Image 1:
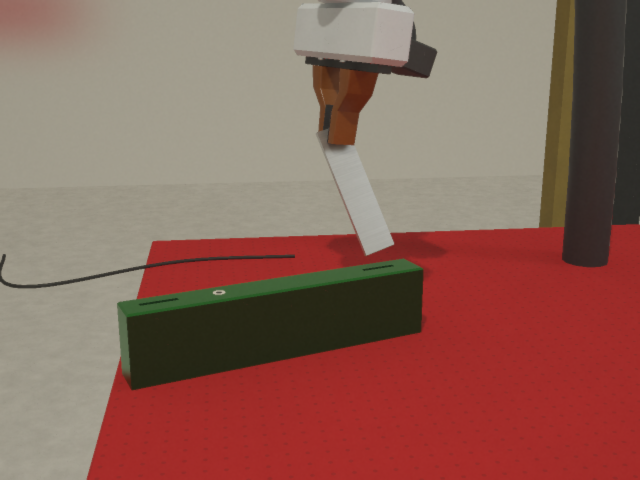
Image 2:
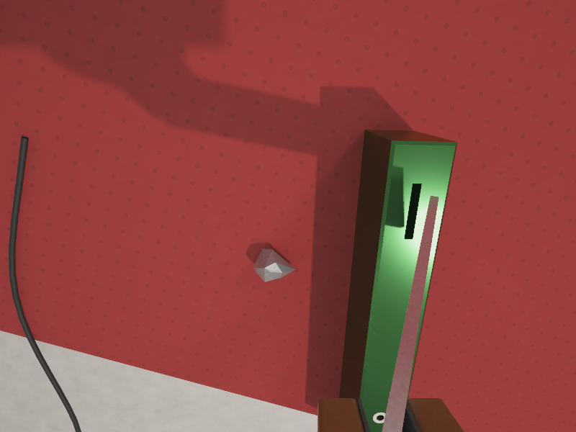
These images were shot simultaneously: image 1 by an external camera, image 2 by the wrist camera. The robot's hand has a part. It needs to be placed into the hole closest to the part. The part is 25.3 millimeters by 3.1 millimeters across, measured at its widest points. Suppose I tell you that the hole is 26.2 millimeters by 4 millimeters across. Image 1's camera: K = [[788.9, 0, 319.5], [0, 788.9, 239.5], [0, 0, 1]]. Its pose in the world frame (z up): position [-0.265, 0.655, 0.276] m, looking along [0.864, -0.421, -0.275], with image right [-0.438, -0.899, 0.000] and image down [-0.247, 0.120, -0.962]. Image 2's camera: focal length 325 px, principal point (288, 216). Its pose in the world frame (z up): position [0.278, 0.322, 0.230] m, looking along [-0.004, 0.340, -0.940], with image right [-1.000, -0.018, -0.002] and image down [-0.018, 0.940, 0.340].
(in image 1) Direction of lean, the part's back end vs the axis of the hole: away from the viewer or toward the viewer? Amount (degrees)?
16 degrees away
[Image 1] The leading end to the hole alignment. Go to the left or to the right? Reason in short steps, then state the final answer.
Leading end at (379, 250), hole at (378, 267)
Gap along the axis ≈ 14.0 mm
Pushed straight in, it lands at (379, 268)
Its miss has a component of 1.1 px to the right
Scale that way ≈ 1.34 px/mm
Offset = 1.1 / 1.34 = 0.8 mm
So: left
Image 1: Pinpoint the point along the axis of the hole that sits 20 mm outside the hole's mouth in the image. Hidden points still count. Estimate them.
(378, 242)
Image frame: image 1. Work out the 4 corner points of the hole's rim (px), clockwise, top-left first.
(361, 269), (391, 264), (394, 266), (364, 270)
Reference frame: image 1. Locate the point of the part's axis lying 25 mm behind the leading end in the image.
(367, 219)
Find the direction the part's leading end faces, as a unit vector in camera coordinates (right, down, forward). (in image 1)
[0.37, 0.93, -0.03]
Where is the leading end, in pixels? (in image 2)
(428, 223)
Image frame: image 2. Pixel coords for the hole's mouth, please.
(412, 212)
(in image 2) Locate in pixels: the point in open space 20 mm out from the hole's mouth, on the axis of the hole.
(431, 229)
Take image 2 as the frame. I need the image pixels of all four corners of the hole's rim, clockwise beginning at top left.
(412, 183), (421, 183), (412, 239), (404, 239)
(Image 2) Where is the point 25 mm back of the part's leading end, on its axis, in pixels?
(422, 260)
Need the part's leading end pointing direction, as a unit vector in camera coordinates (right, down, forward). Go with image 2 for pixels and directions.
[0.42, -0.49, 0.76]
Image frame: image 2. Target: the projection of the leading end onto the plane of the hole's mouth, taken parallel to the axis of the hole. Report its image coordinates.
(416, 212)
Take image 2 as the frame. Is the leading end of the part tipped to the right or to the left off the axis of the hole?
right
